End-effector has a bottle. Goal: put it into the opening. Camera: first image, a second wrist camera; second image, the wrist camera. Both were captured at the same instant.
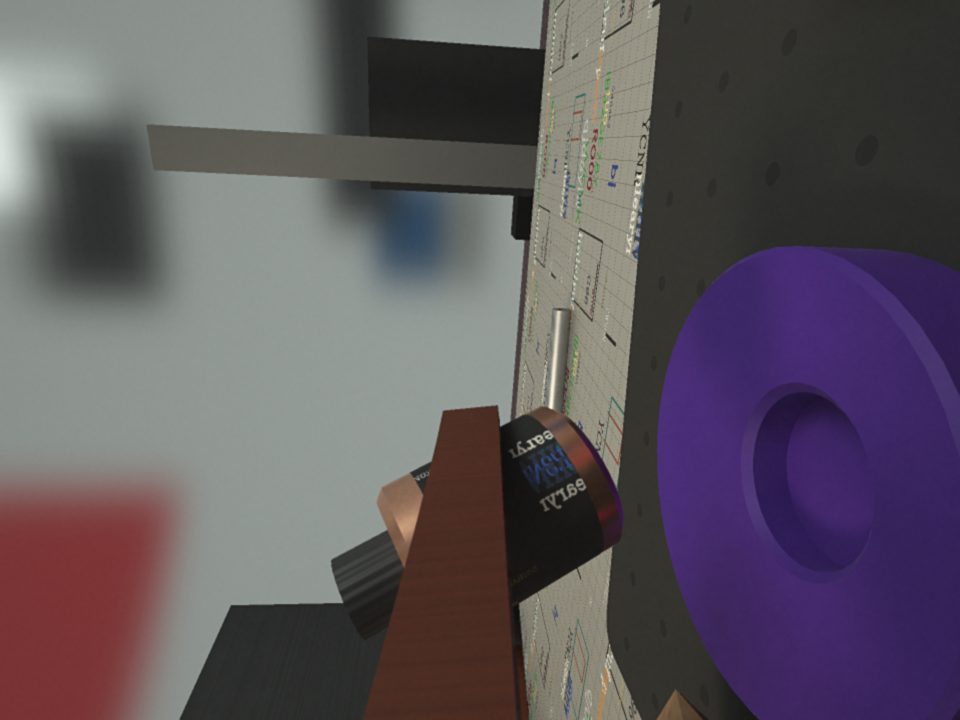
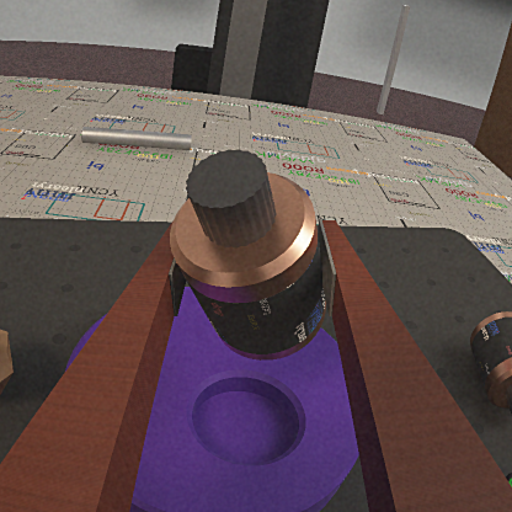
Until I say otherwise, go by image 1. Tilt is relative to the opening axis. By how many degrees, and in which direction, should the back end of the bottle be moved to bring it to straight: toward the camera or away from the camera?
5°, away from the camera

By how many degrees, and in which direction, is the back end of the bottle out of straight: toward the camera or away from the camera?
5°, toward the camera

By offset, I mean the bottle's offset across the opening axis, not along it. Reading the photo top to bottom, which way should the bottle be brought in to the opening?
Toward the bottom

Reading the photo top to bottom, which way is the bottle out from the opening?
Toward the top

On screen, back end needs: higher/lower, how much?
Higher, 27°

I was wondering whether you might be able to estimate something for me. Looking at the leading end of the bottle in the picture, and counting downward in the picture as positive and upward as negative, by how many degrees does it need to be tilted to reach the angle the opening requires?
+27°

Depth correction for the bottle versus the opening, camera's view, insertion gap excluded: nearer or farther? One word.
nearer

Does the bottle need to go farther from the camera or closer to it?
Closer to the camera, by 3 mm.

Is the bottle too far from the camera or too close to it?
Too far from the camera, by 3 mm.
